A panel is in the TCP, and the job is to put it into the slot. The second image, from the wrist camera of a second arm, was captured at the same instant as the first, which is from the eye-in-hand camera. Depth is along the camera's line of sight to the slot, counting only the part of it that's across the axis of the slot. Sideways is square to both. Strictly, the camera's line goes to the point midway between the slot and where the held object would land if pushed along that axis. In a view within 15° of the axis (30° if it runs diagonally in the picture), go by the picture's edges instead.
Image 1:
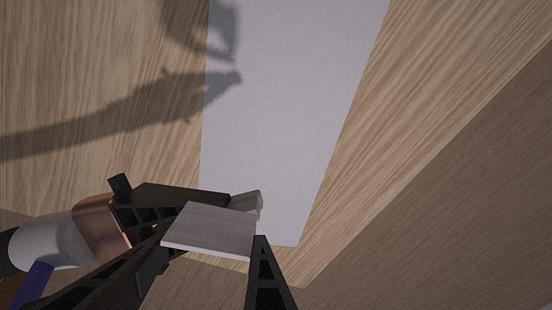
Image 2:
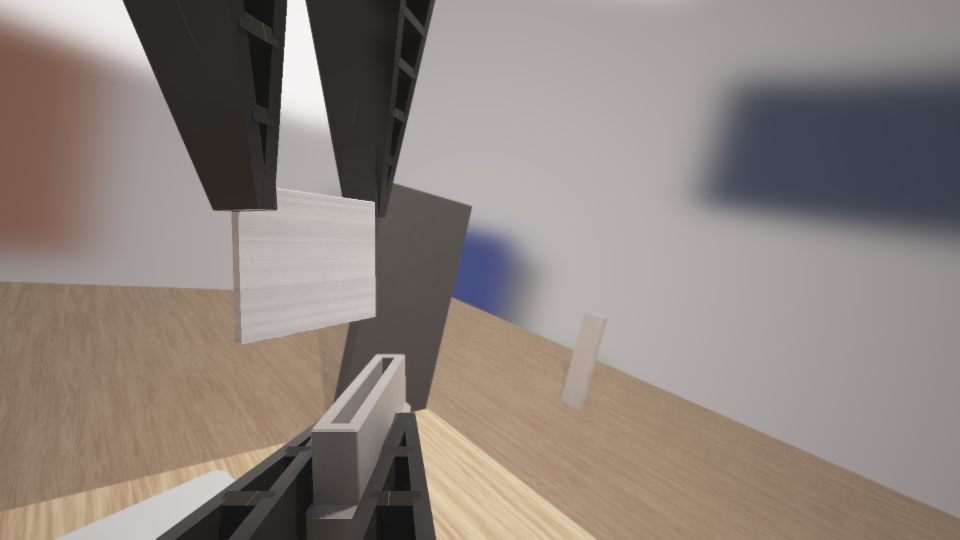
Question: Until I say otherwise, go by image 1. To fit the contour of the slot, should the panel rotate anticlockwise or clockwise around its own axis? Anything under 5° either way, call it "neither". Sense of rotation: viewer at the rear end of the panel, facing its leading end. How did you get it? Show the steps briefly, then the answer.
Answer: Across its leading end, its midline runs from (188, 202) to (256, 216)
Matched to the slot, that would run from (190, 218) to (256, 200)
So it's rolled about 30° clockwise
So: Anticlockwise

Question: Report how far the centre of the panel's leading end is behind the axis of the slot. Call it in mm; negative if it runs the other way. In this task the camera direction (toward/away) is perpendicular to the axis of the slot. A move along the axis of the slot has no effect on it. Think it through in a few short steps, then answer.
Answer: Image 1: leading end at (223, 209), slot at (223, 223)
Image 2: leading end at (316, 328), slot at (368, 382)
Let g be the gap along the axis, d the offset away from image 1's camera, and s the offset to the right in image 1
s ≈ -3.6 mm
In image 1 it looks -7.2 mm out along the axis: 0.57 g + 0.82 d + 0.02 s = -7.2
In image 2 it looks 15.6 mm out along the axis: 0.94 g - 0.29 d + 0.21 s = 15.6
Solving: g = 12.1 mm, d = -17.1 mm
So: -17.1

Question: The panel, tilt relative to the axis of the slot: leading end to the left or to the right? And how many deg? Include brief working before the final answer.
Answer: Leading end at (223, 209)
30 mm back along its center line: (210, 243)
If it were straight, that would be at (208, 243)
The difference has a component of 2.0 px to the right
At about 2.21 px/mm, that's 2.0 / 2.21 = 0.9 mm
Its rear end leans asin(0.9 / 30) = 2° that way, so its leading end points to the left
So: Left, 2°

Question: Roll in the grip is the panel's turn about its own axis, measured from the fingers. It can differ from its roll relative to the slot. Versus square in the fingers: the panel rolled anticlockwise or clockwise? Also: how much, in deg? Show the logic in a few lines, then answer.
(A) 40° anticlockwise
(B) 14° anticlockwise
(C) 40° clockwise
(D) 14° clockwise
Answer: Across its leading end, its midline runs from (188, 202) to (256, 216)
Square in the fingers, that would run from (188, 209) to (257, 209)
So it's rolled about 14° clockwise
So: D

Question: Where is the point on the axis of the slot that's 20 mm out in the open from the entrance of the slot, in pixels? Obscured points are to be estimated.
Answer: (216, 243)

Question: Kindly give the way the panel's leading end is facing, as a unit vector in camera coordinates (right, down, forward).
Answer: [-0.05, -0.28, 0.96]

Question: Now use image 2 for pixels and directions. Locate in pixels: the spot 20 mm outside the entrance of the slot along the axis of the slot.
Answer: (366, 304)

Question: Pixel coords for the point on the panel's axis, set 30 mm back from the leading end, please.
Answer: (315, 215)

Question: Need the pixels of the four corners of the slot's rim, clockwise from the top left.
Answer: (382, 356), (394, 356), (348, 422), (329, 422)

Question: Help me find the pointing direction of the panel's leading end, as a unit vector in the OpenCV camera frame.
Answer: [-0.01, 1.00, 0.06]

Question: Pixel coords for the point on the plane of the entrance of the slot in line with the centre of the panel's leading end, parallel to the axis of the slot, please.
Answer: (318, 372)

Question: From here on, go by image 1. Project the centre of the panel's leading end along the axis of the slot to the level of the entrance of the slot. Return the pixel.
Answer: (227, 199)
